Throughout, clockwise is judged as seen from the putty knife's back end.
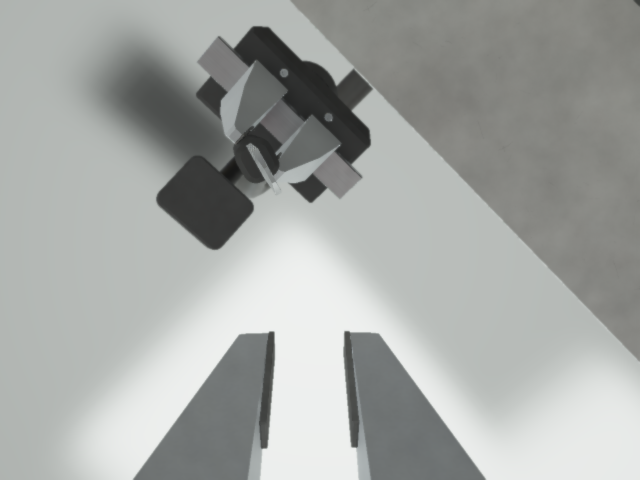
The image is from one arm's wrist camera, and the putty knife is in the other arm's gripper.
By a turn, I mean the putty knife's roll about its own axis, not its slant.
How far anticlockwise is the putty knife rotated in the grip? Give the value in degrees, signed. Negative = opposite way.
18
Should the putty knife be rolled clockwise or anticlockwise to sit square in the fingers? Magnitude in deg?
18° clockwise
